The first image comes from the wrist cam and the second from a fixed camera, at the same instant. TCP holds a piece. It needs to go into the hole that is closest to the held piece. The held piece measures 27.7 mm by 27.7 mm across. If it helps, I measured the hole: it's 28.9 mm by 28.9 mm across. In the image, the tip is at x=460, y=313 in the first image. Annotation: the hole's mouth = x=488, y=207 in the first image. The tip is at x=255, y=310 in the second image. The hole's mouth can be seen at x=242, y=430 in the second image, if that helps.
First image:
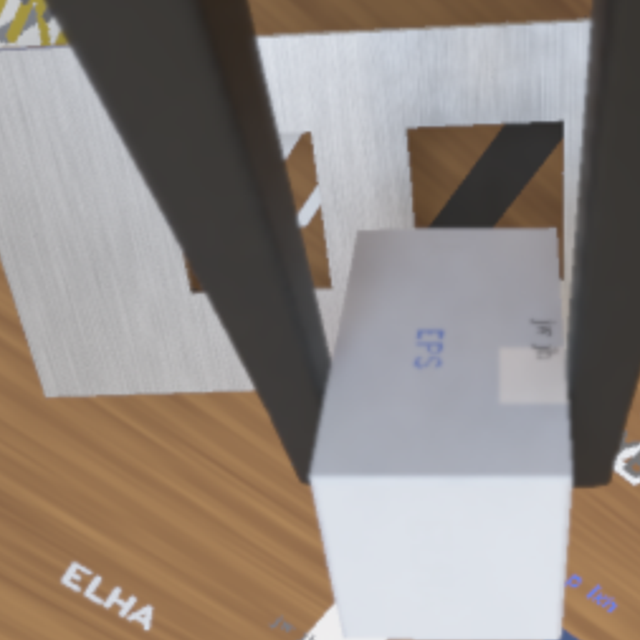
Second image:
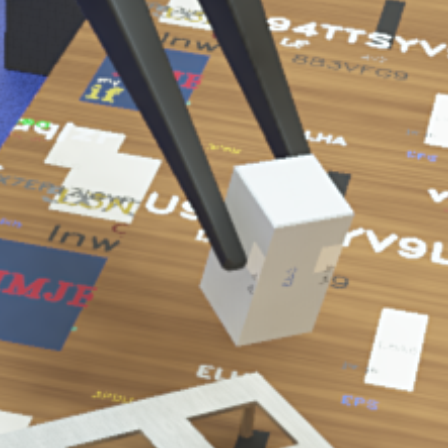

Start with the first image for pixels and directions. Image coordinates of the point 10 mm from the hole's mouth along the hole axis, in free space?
x=486, y=220
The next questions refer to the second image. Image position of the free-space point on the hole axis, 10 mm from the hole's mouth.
x=245, y=406
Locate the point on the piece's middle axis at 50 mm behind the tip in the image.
x=293, y=193
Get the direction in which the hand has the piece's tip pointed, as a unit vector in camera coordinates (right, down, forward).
[-0.20, 0.61, 0.76]
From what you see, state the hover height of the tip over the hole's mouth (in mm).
51 mm
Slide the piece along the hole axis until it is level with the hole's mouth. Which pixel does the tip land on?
x=239, y=437
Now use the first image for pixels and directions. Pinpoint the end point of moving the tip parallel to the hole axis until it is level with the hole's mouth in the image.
x=472, y=225
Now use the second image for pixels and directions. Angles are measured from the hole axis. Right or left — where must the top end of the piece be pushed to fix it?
It must be pushed to the left.
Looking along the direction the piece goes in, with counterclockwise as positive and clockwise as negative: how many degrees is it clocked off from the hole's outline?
-2°
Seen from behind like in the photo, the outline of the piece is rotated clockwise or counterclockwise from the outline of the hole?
clockwise
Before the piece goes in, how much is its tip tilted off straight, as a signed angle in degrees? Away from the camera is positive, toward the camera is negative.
+12°
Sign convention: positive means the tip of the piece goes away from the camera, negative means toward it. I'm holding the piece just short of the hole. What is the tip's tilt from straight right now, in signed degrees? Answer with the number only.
12
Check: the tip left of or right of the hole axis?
Left
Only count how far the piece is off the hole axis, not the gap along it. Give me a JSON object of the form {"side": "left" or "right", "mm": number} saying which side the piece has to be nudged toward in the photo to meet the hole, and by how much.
{"side": "right", "mm": 1}
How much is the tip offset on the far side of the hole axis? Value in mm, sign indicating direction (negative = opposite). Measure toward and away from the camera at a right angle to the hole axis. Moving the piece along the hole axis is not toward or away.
-4
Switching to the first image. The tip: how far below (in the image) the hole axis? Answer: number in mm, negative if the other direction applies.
3
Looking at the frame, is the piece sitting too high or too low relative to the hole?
Too low
